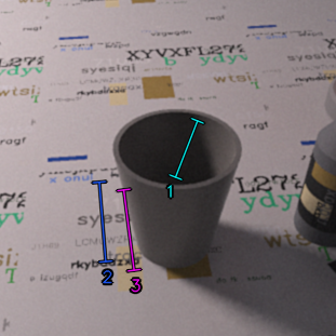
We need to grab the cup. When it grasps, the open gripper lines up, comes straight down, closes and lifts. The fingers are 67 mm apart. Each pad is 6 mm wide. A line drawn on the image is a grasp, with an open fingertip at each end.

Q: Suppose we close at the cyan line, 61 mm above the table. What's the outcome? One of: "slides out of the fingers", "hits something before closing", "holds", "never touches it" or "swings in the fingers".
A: holds
